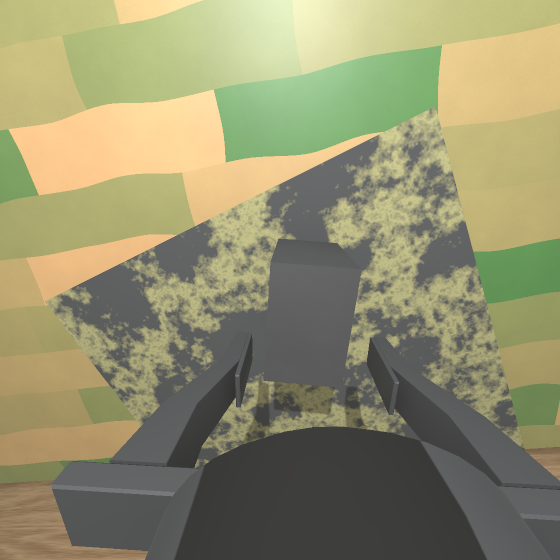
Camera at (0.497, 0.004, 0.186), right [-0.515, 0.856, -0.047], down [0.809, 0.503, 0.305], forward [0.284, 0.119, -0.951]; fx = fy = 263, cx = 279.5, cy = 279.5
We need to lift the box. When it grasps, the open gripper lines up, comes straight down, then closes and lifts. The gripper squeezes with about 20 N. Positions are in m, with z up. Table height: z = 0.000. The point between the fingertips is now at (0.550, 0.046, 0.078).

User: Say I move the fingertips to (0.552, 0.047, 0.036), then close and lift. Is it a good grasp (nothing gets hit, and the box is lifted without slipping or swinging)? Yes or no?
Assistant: Yes
